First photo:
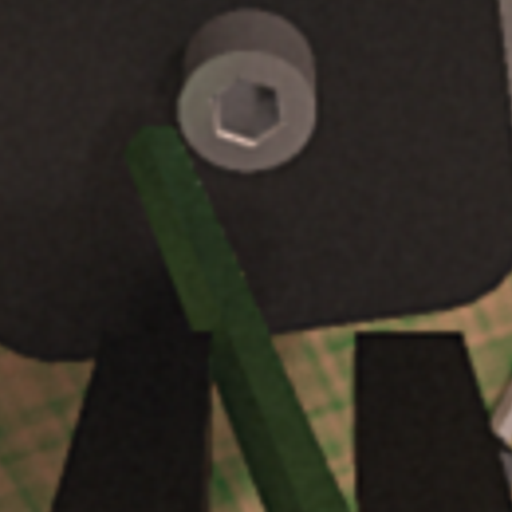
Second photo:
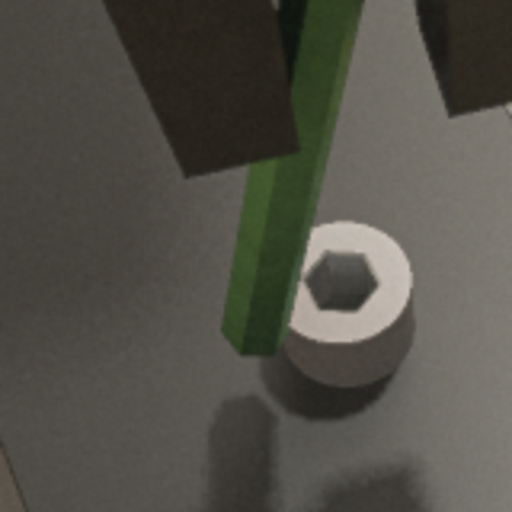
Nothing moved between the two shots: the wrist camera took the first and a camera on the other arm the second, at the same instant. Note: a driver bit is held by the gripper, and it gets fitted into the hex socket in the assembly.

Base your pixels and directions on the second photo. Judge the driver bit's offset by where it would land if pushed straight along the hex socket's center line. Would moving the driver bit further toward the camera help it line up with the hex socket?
No
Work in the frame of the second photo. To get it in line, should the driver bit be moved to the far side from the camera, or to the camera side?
To the far side from the camera, 2.9 mm.
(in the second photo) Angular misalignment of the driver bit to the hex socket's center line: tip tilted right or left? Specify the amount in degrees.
left, 14 deg
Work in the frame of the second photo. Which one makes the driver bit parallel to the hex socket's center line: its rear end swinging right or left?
left
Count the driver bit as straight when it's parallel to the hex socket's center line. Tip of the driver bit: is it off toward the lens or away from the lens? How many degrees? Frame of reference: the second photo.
Toward the lens, 3°
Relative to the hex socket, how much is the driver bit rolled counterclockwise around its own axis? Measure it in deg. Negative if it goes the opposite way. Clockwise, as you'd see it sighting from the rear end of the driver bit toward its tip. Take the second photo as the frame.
+13
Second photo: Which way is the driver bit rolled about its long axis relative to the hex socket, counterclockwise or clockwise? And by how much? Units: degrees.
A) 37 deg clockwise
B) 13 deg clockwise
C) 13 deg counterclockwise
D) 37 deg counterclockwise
C
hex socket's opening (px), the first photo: [247, 111]
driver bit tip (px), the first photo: [153, 150]
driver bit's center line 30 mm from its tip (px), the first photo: [259, 397]
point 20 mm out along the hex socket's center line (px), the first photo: [242, 274]
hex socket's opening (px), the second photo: [341, 281]
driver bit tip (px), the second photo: [254, 333]
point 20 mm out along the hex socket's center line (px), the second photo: [311, 101]
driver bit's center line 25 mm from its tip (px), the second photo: [306, 75]
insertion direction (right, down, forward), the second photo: [0.00, 0.46, 0.89]
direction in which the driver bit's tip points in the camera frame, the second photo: [-0.23, 0.53, 0.81]
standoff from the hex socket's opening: 0.6 mm
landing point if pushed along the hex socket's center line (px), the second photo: [255, 338]
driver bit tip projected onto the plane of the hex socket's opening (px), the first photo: [154, 145]
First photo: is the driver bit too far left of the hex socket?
yes
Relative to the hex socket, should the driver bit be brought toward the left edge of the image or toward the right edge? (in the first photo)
It should be brought toward the right edge.
